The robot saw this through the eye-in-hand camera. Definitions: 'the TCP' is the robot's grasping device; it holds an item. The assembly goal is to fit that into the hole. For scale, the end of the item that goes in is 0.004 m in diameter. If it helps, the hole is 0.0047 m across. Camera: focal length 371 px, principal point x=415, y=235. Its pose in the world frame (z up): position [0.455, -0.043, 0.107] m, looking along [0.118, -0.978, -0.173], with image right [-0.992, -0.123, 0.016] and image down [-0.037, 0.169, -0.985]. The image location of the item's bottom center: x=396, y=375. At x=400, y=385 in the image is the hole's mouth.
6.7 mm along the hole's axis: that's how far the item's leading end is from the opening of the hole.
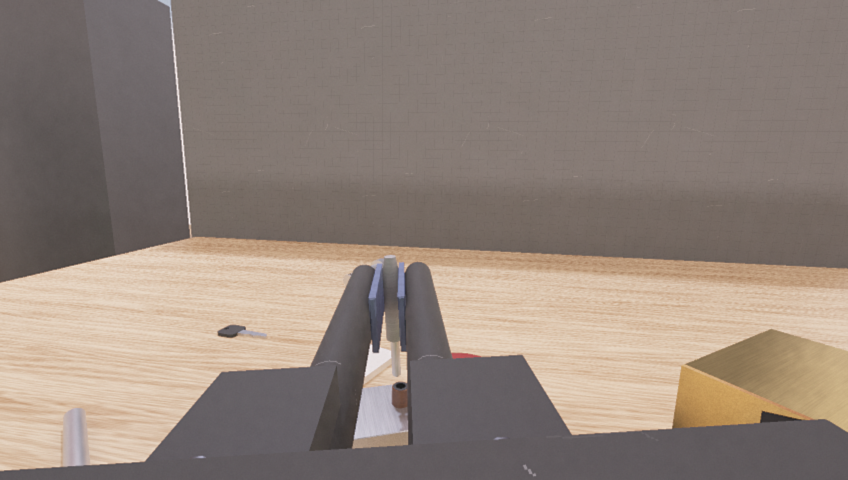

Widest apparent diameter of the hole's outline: 10 px
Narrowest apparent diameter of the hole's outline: 6 px
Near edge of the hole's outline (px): x=400, y=388
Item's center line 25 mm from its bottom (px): x=393, y=323
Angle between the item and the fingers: 90.0°
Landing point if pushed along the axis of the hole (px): x=396, y=388
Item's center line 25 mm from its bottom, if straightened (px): x=397, y=322
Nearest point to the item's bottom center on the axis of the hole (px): x=400, y=372

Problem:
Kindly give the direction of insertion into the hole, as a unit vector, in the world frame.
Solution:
[0.00, 0.00, -1.00]

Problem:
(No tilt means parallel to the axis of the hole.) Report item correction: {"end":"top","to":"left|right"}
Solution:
{"end":"top","to":"right"}

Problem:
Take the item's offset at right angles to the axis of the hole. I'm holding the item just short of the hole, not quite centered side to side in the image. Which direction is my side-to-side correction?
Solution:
Rightward.

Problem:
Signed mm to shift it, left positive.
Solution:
-1.8 mm

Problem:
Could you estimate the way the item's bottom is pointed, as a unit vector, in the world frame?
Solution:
[-0.06, -0.03, -1.00]

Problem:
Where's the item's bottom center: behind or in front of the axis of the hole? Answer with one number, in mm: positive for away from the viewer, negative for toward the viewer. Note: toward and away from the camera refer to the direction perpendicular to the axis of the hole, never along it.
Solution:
-2.2

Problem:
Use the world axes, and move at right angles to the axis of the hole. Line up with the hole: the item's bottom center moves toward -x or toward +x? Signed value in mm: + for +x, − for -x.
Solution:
-1.4

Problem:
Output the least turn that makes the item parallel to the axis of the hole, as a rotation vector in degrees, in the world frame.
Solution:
[2, -3, 0]

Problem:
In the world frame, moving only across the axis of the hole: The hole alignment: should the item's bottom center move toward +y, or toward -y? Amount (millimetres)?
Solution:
2.5 mm -y
